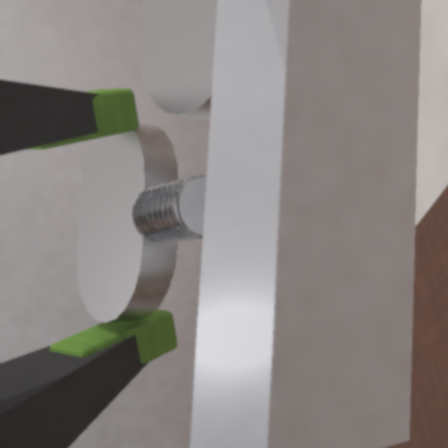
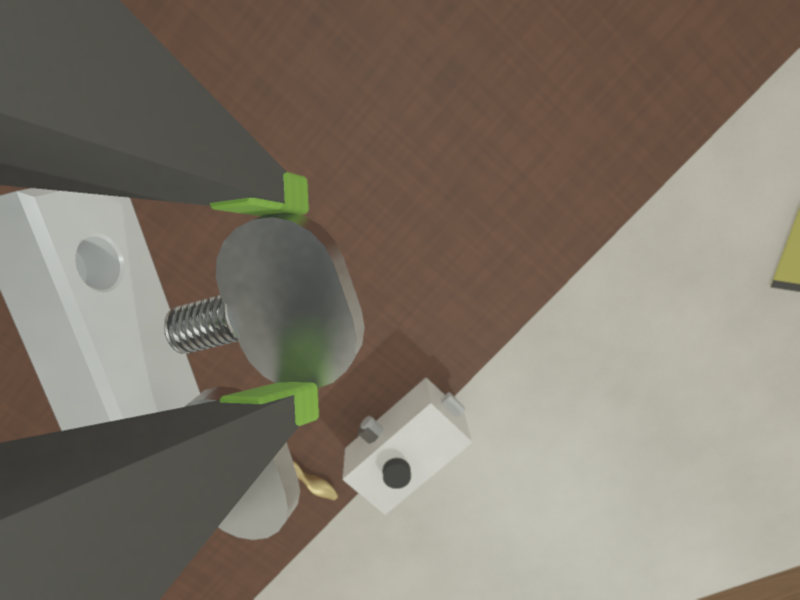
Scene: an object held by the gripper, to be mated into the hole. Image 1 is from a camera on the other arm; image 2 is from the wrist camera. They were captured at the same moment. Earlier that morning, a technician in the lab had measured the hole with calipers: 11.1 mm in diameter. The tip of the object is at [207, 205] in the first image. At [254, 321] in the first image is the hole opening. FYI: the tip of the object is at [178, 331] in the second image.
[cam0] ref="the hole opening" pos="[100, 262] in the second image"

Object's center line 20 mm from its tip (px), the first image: [143, 217]
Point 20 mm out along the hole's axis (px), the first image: [168, 314]
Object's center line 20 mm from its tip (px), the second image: [264, 309]
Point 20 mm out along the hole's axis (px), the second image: [178, 247]
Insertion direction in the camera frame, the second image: [-0.92, 0.12, 0.37]
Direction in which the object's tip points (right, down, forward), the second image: [-0.93, 0.23, 0.28]
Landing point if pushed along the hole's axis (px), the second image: [130, 337]
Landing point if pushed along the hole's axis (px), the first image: [263, 203]
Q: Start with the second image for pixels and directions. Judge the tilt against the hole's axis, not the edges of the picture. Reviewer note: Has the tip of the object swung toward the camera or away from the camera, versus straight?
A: The tip has swung 6° toward the camera.
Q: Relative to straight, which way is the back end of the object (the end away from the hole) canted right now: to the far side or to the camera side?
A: Far side
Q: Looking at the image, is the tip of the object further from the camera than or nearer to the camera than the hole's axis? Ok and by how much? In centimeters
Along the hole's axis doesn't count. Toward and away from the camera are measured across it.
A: Further, 0.40 cm
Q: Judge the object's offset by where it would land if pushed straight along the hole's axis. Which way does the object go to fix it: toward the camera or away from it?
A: Toward the camera, 4.0 mm.
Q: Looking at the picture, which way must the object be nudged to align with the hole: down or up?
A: Up
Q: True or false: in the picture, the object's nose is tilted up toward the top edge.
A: False
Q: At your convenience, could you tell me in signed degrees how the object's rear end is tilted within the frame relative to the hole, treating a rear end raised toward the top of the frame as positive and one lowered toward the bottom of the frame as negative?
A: +5°
